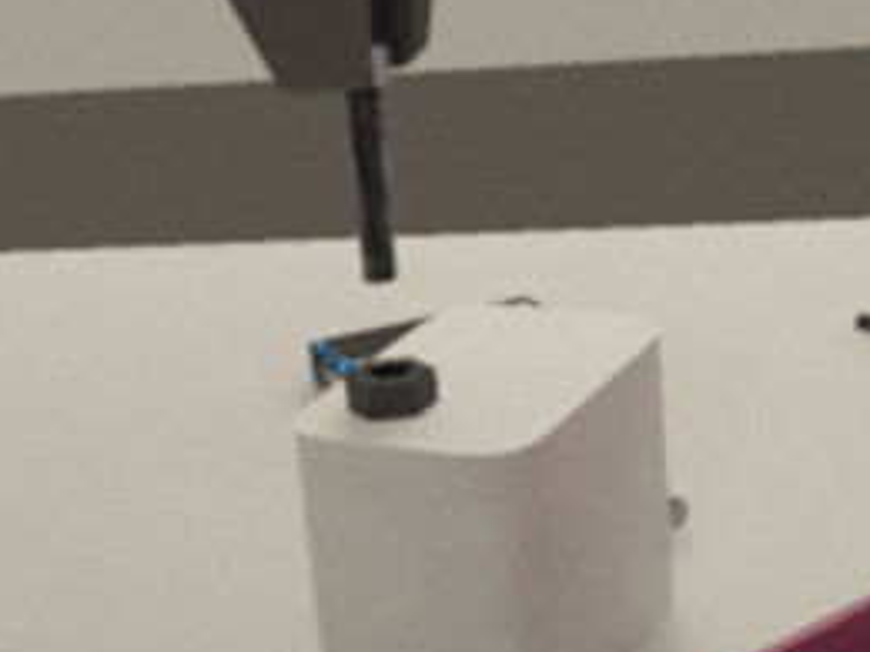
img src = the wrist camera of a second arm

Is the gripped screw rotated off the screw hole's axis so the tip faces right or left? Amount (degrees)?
0°
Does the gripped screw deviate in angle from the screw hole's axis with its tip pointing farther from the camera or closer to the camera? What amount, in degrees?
0°
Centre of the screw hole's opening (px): [389, 370]
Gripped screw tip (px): [380, 279]
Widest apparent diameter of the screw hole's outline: 45 px
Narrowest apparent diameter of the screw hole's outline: 15 px
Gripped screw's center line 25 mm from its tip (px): [364, 121]
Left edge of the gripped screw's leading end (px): [362, 281]
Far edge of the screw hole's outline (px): [389, 363]
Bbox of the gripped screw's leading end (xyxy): [362, 273, 399, 285]
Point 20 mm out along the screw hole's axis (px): [377, 249]
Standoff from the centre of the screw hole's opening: 15.0 mm
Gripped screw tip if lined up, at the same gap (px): [380, 279]
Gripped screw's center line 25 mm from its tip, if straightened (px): [364, 122]
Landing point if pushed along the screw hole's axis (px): [390, 370]
